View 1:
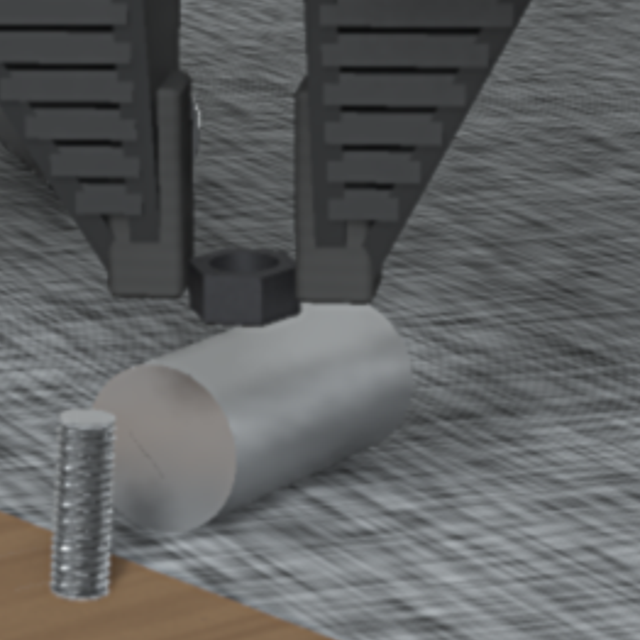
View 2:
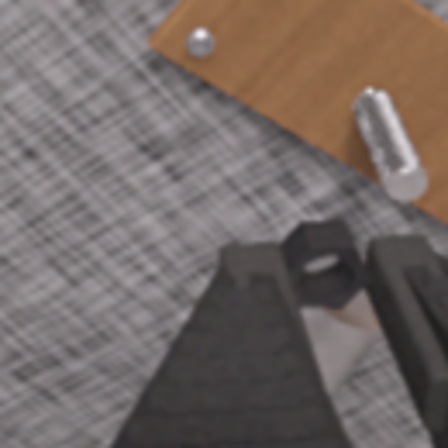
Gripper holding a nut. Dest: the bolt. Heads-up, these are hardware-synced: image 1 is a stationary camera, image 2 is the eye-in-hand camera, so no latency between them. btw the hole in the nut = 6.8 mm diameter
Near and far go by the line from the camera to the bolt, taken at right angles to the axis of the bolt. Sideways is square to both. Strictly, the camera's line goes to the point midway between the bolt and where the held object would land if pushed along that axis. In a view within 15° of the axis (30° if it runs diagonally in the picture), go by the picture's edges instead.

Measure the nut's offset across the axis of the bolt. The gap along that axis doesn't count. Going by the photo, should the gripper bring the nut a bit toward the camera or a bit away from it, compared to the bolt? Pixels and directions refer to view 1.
A bit away from the camera, 3.4 mm.
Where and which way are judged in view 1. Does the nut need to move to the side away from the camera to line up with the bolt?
Yes
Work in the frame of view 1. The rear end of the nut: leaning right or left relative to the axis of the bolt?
Left
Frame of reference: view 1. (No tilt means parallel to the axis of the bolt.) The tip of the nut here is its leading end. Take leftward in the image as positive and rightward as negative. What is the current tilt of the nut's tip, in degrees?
-3.8°
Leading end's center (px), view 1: (244, 312)
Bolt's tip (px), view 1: (86, 416)
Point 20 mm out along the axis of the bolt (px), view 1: (95, 222)
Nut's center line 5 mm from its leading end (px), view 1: (244, 263)
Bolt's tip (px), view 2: (407, 186)
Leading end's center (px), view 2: (315, 249)
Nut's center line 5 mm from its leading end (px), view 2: (326, 278)
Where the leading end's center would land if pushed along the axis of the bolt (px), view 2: (297, 181)
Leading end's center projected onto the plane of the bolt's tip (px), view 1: (237, 434)
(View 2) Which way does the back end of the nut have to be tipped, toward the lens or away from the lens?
Away from the lens
